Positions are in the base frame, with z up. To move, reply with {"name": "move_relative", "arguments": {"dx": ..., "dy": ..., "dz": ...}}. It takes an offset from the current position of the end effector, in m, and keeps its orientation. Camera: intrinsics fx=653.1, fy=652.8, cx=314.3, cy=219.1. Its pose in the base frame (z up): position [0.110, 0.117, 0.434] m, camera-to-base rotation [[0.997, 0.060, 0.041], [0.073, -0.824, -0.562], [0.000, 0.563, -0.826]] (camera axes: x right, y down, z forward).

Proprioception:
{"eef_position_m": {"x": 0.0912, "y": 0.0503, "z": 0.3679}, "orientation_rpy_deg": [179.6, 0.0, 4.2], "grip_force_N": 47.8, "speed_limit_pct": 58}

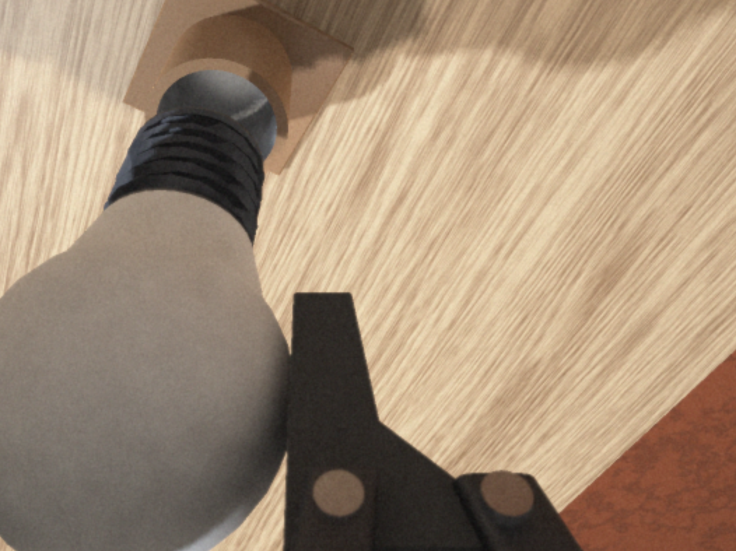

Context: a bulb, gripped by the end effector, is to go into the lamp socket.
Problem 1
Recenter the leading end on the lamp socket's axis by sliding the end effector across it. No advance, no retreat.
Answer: {"name": "move_relative", "arguments": {"dx": 0.0004, "dy": -0.0043, "dz": 0.0000}}

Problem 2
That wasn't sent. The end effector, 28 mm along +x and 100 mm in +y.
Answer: {"name": "move_relative", "arguments": {"dx": 0.0280, "dy": 0.1000, "dz": 0.0000}}
